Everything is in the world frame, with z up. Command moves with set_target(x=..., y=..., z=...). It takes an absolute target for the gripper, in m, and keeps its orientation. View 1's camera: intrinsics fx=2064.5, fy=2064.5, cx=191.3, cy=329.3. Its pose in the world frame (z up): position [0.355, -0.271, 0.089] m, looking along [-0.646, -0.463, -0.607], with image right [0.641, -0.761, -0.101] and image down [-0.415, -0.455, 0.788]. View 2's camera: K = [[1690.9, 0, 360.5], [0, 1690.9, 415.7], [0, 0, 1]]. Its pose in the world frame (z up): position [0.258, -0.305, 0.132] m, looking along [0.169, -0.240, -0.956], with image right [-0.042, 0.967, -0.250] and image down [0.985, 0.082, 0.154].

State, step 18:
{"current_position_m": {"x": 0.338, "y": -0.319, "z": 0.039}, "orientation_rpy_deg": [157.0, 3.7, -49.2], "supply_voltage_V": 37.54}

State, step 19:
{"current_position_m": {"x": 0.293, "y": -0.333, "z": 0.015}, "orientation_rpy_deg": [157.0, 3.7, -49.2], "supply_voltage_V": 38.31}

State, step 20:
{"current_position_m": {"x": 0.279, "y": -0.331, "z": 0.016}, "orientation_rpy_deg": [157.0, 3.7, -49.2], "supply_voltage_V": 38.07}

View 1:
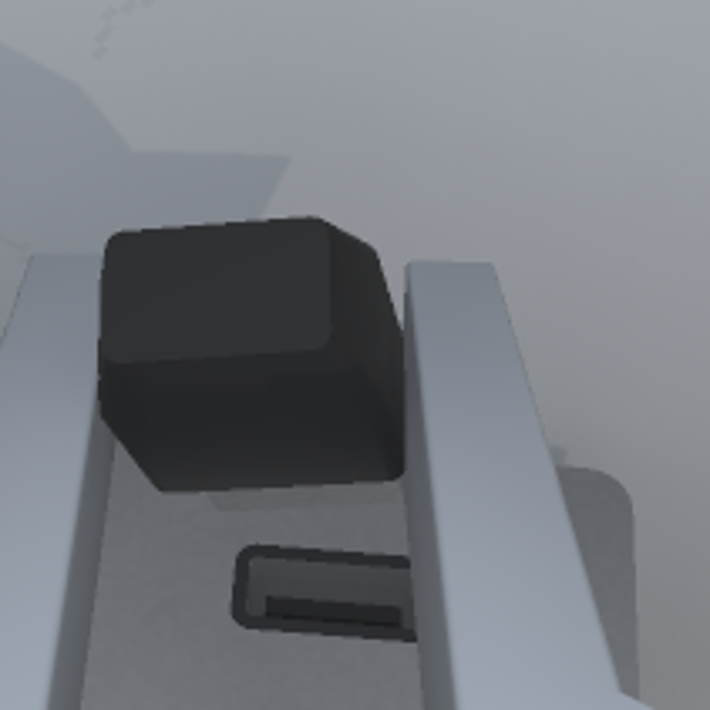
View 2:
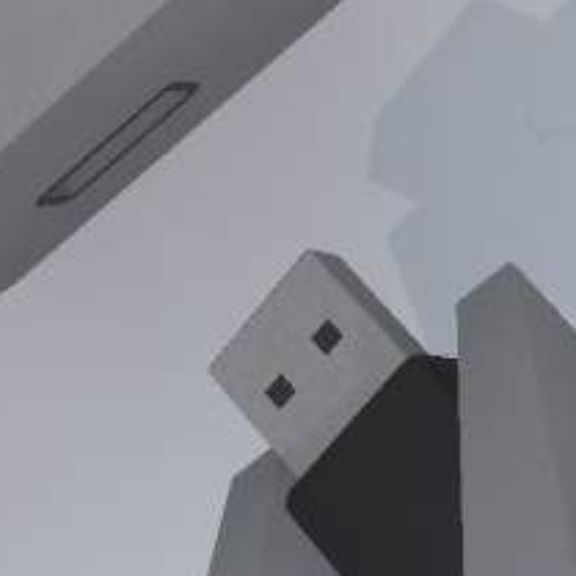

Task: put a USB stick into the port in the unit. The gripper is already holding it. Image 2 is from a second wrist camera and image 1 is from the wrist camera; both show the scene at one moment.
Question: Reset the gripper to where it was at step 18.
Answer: set_target(x=0.338, y=-0.319, z=0.039)
